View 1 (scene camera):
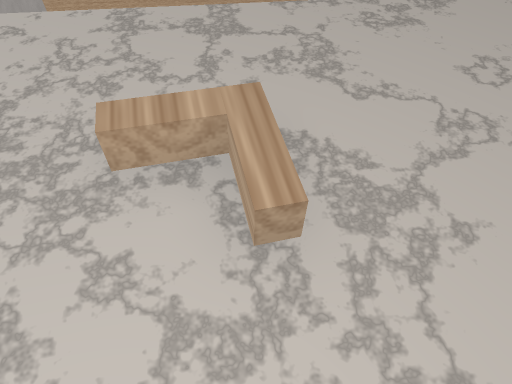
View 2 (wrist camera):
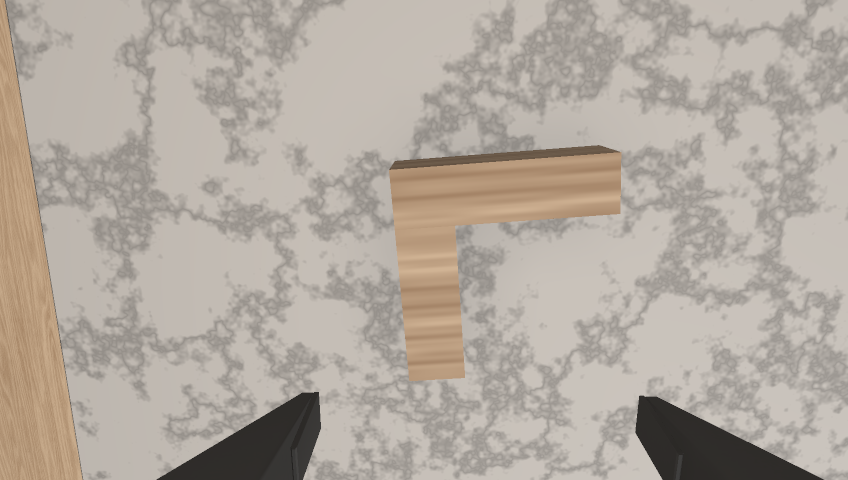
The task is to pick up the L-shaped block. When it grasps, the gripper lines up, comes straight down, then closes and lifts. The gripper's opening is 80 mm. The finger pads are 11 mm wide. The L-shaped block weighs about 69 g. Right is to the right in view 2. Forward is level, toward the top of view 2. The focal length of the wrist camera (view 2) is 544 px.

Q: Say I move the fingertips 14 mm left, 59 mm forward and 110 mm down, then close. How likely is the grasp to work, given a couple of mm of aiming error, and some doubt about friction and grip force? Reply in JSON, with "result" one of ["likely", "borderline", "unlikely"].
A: {"result": "unlikely"}
